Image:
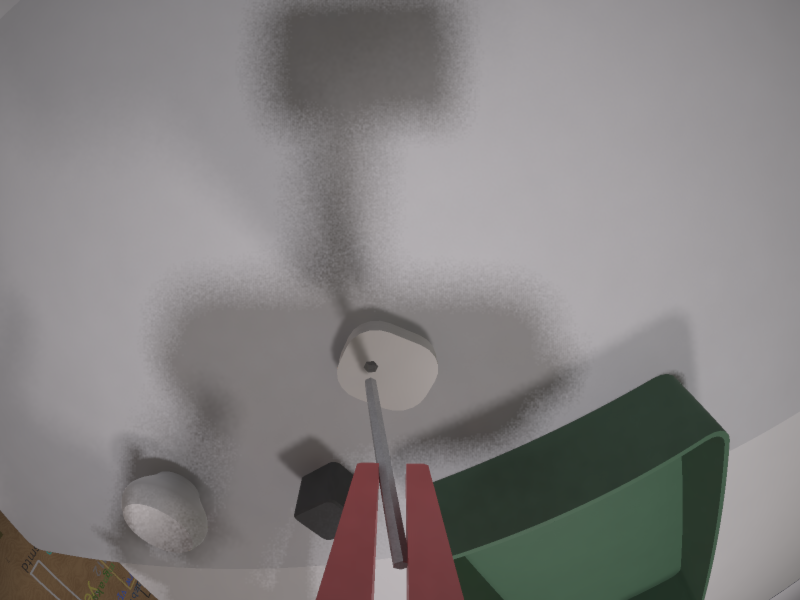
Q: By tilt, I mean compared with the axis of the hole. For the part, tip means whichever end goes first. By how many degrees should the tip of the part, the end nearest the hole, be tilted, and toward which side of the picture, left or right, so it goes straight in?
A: 8° to the right

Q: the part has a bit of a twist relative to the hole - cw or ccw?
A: ccw

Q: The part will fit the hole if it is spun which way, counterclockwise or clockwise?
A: clockwise

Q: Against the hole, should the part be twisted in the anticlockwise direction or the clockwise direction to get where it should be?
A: clockwise

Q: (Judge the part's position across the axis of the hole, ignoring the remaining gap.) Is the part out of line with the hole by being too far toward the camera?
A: No

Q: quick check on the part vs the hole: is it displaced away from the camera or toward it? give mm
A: away from the camera, 3 mm

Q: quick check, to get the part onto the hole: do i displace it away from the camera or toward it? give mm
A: toward the camera, 3 mm

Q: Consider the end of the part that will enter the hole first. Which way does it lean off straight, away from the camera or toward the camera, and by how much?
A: Toward the camera, 3°
